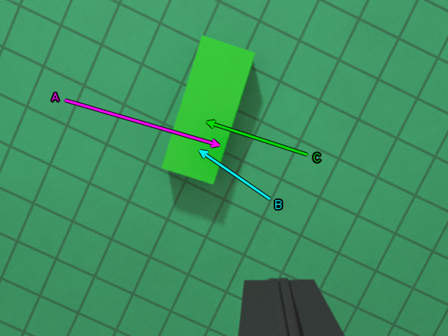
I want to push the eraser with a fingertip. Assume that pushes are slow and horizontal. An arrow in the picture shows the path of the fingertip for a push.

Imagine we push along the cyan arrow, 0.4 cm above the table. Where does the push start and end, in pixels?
From (269, 198) to (200, 151)

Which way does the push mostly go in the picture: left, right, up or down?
left

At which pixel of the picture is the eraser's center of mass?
(208, 112)

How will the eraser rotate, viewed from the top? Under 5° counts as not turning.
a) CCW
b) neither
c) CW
c
